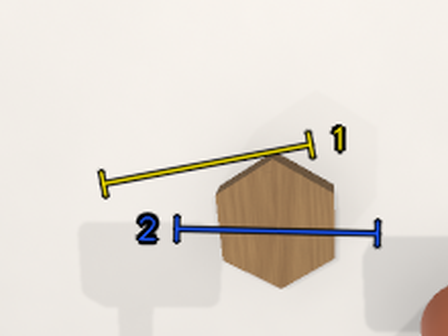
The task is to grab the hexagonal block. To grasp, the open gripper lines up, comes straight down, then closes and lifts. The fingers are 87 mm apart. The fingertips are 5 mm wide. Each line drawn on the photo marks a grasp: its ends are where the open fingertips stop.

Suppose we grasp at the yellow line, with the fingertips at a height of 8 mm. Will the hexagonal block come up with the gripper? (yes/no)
no
